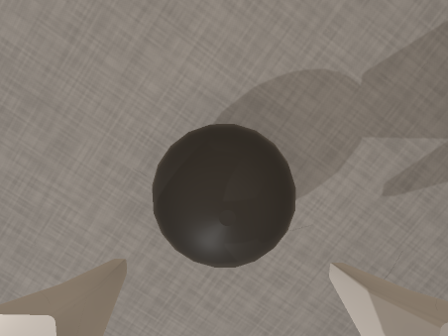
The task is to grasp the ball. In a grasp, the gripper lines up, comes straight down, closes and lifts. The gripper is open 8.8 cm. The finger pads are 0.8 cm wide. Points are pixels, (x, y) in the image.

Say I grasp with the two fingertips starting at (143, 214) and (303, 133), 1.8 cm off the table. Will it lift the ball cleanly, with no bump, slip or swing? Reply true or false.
true
